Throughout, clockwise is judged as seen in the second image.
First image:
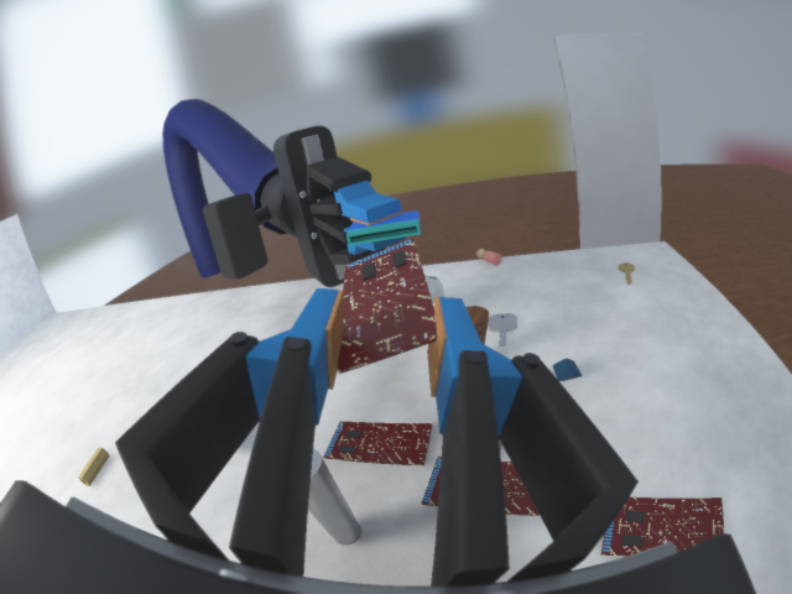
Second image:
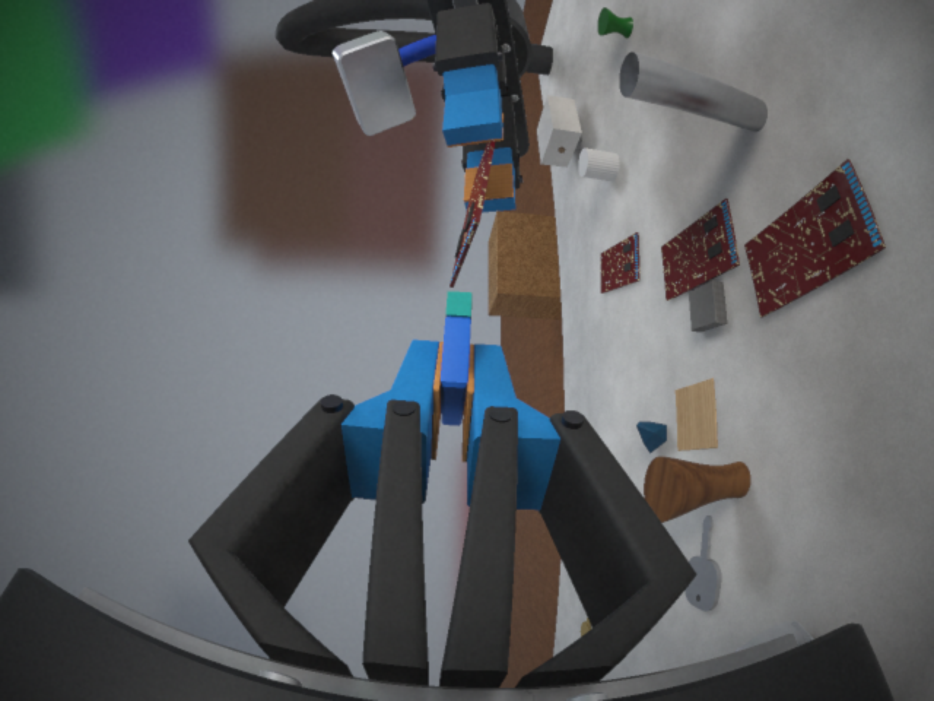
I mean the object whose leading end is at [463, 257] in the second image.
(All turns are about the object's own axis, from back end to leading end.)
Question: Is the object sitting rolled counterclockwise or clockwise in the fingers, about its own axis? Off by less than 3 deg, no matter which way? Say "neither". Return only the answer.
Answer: Clockwise
